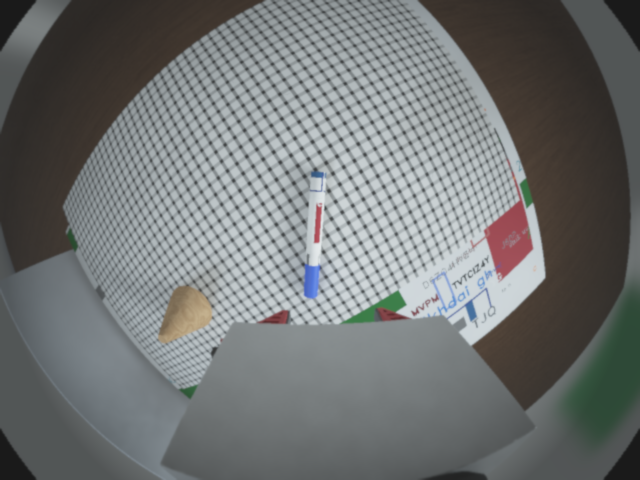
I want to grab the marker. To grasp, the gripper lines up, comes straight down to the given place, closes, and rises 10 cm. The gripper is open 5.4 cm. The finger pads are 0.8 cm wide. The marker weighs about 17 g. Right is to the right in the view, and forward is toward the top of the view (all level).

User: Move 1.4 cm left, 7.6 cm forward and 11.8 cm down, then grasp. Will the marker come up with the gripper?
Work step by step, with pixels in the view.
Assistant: Open fingertips: (287, 190) and (338, 189)
Their height above the table: 0.7 cm
Way in: clear.
The fingers overlap it by 0.9 cm from their tips.
Width at the pads: 1.5 cm
Once gripped, the pads press on it head-on.
Weight: about 17 g
Center of mass: (314, 237), 5.2 cm horizontally from the middle of where it's gripped
The pads can hold that.
Answer: Yes.
